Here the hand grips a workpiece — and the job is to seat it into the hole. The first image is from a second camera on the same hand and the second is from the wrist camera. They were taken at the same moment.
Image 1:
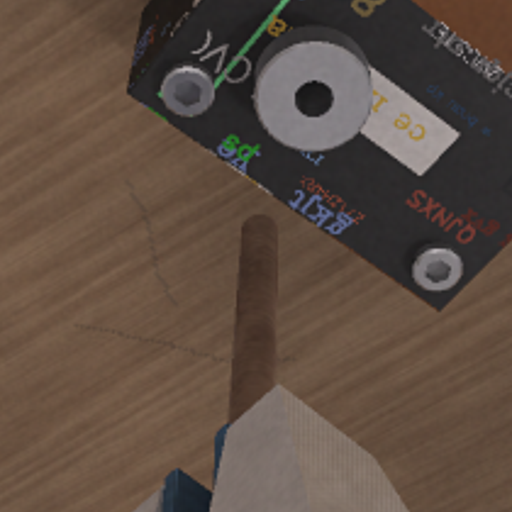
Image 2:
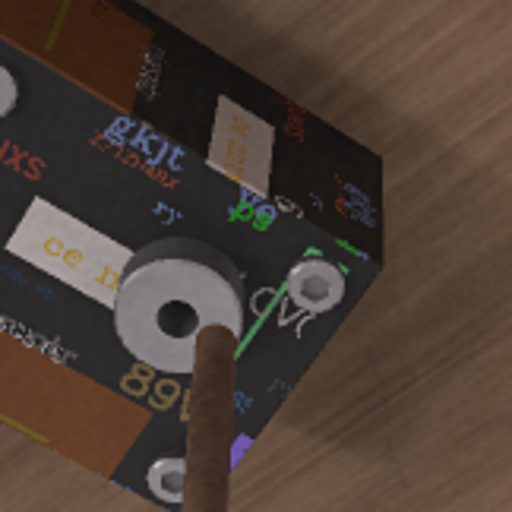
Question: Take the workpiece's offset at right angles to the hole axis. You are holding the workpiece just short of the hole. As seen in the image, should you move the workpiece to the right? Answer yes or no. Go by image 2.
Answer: No
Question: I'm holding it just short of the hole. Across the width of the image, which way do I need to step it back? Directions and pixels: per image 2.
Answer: To the left.
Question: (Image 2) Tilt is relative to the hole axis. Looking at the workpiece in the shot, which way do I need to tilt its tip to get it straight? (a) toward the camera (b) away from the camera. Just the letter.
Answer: b
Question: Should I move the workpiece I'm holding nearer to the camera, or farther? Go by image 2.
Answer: I should move it farther.
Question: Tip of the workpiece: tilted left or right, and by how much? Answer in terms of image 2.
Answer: Left by 2°
